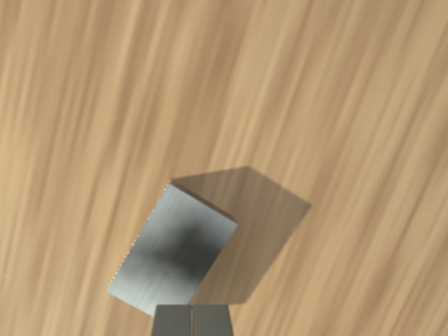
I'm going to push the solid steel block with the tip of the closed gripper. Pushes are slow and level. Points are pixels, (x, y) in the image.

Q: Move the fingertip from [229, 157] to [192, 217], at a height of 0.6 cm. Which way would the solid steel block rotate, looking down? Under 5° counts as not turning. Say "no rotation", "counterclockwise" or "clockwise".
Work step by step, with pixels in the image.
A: In the image, it goes mostly down.
The center of mass is at [171, 253].
The push's line passes through the center of mass.
Pushing down, through the center of mass, slides it with almost no turn.
Answer: no rotation
